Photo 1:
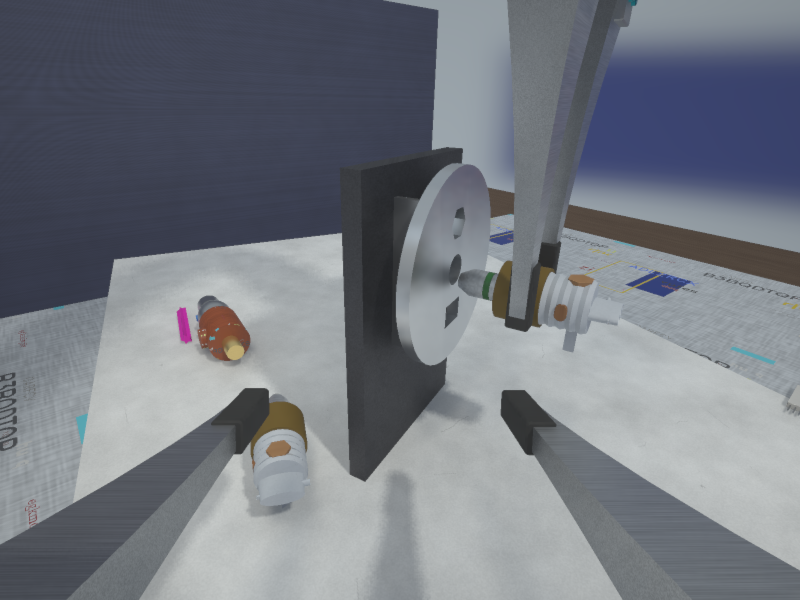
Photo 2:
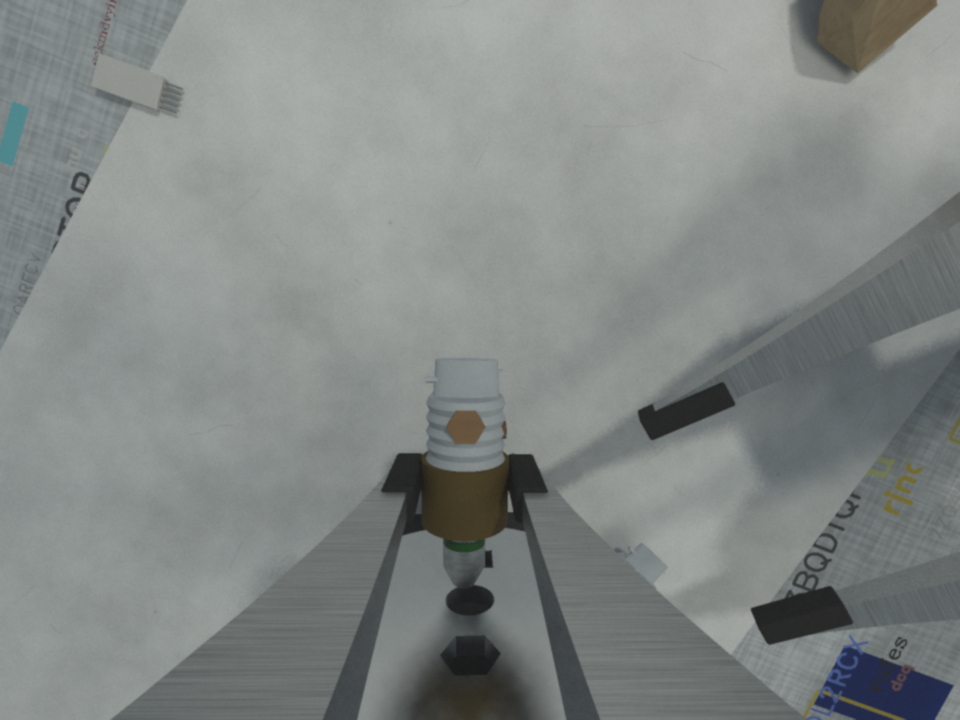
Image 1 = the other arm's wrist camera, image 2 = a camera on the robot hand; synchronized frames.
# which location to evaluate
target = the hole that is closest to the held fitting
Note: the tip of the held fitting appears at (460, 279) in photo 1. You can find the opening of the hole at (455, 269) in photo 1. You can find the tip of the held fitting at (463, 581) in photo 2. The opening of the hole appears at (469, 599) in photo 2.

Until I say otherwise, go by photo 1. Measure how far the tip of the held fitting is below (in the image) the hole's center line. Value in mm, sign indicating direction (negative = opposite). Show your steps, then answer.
Tip at (460, 279), hole at (455, 269)
Gap along the axis ≈ 2.3 mm
Pushed straight in, it lands at (456, 278)
Its miss has a component of 8.9 px down in the image
Scale that way ≈ 2.28 px/mm
Offset = 8.9 / 2.28 = 3.9 mm
=> 3.9

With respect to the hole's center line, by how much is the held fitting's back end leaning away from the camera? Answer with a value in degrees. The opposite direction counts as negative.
-2

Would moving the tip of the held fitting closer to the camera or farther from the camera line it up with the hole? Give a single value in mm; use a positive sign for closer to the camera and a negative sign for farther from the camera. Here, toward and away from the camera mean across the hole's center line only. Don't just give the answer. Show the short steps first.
Photo 1: tip at (460, 279), hole at (455, 269)
Photo 2: tip at (463, 581), hole at (469, 599)
Let g be the gap along the axis, d the offset away from photo 1's camera, and s the offset downward in photo 1
s ≈ 3.9 mm
In photo 1 it looks 3.4 mm out along the axis: 0.94 g + 0.34 d = 3.4
In photo 2 it looks -1.7 mm across the axis (right is positive): -0.92 d + 0.38 s = -1.7
Solving: g = 2.4 mm, d = 3.5 mm
=> 3.5
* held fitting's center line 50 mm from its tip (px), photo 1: (578, 305)
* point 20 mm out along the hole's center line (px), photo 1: (499, 278)
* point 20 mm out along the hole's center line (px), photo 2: (468, 531)
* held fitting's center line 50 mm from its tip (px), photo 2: (465, 412)
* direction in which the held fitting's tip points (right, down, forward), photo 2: [-0.02, 0.99, 0.13]
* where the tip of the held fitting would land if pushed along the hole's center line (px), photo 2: (463, 588)

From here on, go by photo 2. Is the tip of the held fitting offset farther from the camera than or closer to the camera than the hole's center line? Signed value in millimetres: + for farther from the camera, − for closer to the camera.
5.0

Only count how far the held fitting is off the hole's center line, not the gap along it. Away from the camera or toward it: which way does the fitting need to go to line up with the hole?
toward
